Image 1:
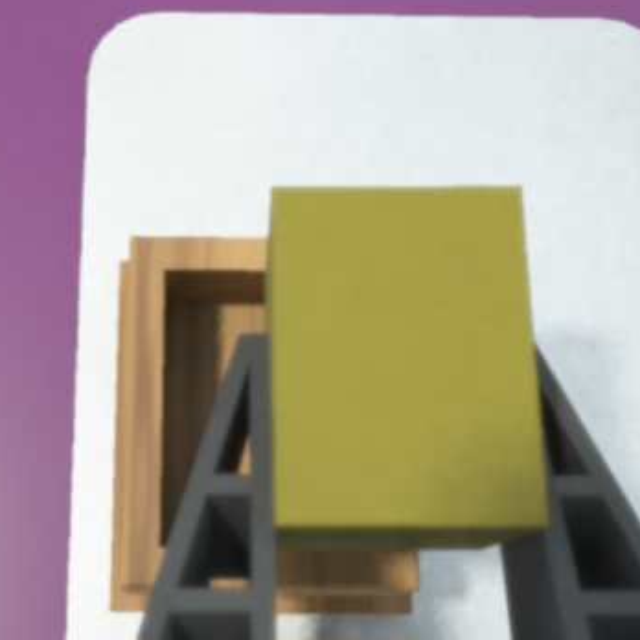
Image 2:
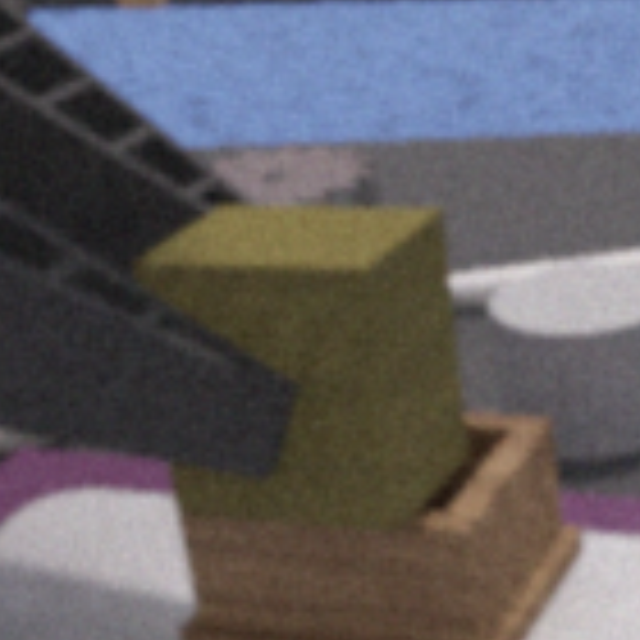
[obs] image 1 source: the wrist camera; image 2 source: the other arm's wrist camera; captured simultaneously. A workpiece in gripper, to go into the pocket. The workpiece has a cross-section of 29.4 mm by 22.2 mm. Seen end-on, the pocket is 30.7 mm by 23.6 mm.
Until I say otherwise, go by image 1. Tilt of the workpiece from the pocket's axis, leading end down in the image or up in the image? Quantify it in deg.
Up, 1°
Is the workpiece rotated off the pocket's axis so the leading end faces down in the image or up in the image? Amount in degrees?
Up, 1°
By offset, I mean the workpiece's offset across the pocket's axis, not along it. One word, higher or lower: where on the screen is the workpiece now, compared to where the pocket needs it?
lower
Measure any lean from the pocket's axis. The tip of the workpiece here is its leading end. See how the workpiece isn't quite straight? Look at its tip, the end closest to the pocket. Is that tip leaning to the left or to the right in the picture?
Right
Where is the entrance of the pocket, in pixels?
(268, 404)
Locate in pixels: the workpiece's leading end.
(368, 410)
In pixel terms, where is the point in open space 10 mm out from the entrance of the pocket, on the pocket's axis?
(275, 387)
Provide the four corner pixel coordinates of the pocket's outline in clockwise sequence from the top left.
(163, 268), (370, 271), (381, 549), (159, 548)
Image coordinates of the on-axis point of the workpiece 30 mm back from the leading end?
(401, 353)
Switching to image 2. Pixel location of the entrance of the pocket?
(368, 460)
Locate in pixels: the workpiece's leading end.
(325, 485)
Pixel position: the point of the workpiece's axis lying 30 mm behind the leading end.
(292, 250)
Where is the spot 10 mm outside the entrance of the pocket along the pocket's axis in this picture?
(357, 388)
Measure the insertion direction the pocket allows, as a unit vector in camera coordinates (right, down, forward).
[0.11, 0.87, 0.47]
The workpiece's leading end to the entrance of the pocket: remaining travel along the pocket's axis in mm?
1.9 mm
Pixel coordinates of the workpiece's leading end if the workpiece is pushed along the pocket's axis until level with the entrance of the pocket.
(327, 498)
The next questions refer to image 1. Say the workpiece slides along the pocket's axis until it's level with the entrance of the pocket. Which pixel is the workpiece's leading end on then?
(366, 412)
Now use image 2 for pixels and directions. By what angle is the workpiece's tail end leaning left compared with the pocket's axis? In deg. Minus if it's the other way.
-1
